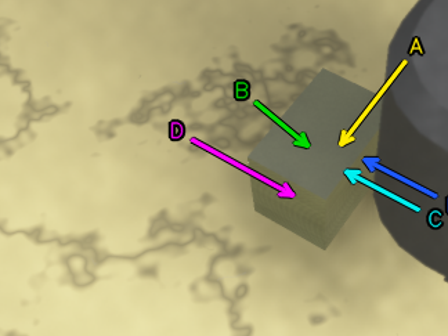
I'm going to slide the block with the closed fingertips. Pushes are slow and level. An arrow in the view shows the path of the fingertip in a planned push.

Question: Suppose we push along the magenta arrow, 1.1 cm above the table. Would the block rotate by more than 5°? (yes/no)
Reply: yes

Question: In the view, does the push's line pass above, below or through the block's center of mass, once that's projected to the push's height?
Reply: Below it

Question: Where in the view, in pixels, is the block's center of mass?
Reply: [323, 158]

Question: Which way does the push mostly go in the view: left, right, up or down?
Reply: right

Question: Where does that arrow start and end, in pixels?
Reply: From [192, 139] to [292, 194]
